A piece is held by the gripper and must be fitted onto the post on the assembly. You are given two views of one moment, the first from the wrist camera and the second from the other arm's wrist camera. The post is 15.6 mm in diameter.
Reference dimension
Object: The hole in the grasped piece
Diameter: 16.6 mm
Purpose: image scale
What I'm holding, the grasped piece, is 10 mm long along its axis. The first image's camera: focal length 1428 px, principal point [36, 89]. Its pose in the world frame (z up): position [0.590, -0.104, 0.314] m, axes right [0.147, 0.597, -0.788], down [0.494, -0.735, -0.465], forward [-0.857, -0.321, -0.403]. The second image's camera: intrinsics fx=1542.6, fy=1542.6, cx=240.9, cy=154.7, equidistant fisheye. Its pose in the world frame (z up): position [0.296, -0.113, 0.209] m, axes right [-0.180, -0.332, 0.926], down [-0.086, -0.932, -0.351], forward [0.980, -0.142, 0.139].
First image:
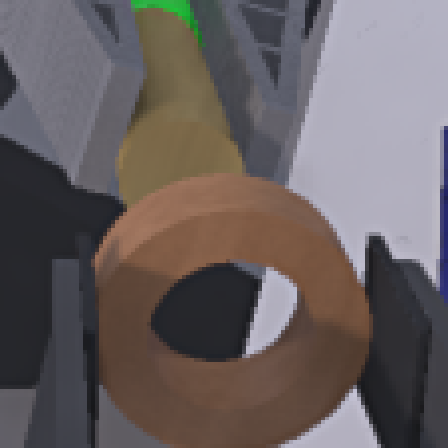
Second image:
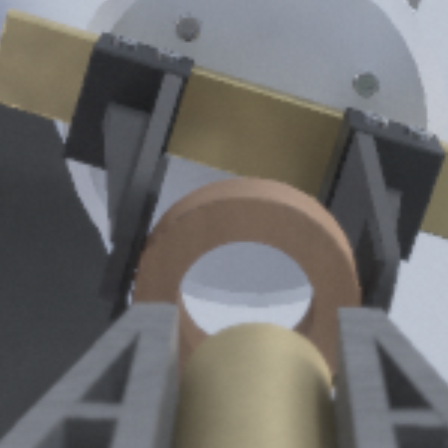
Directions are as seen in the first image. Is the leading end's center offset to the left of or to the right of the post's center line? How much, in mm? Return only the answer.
0.9 mm right
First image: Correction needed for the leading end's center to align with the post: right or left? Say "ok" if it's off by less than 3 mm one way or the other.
ok
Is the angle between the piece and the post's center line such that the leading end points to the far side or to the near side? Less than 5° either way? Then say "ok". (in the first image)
ok
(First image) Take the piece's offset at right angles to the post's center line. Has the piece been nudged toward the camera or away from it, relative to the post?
Away from it
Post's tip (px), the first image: [181, 178]
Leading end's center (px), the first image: [219, 292]
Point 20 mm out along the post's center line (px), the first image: [198, 247]
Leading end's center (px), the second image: [245, 308]
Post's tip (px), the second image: [255, 394]
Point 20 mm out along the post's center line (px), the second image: [257, 328]
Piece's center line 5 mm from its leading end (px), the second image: [246, 295]
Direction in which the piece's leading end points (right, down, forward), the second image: [-0.02, 0.23, -0.97]
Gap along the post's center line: 28.9 mm
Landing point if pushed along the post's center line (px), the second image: [241, 399]
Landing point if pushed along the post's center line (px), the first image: [191, 186]
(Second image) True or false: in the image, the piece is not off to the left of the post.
False
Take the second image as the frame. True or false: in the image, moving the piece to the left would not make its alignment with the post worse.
False
